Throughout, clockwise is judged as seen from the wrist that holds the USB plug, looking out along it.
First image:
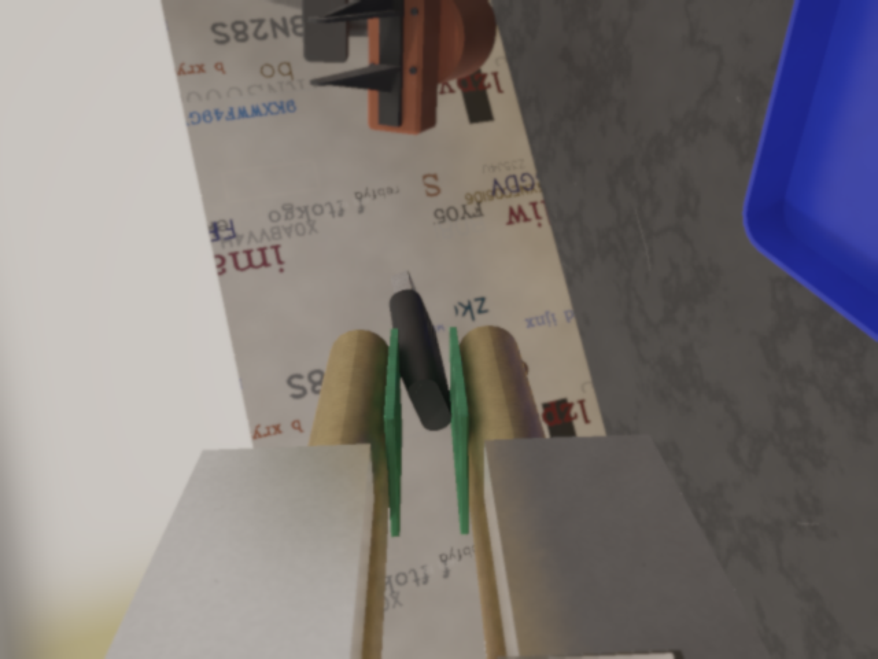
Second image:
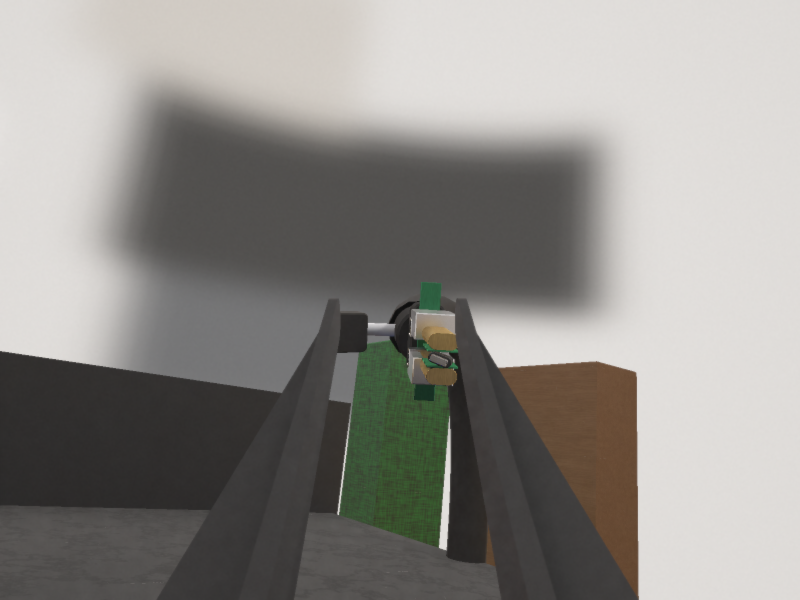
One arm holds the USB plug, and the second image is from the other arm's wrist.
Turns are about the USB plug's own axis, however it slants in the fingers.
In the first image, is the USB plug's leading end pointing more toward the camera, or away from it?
away

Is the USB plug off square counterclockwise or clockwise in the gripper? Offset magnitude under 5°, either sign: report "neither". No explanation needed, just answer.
counterclockwise
